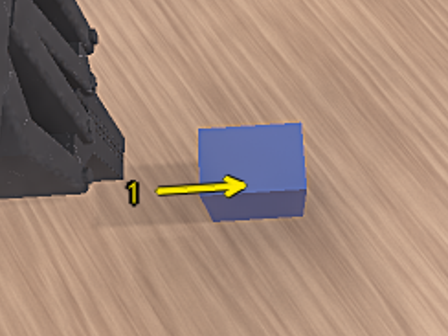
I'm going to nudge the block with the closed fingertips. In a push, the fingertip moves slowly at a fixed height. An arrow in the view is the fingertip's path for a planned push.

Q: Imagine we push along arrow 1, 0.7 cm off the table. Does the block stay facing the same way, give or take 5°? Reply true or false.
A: true
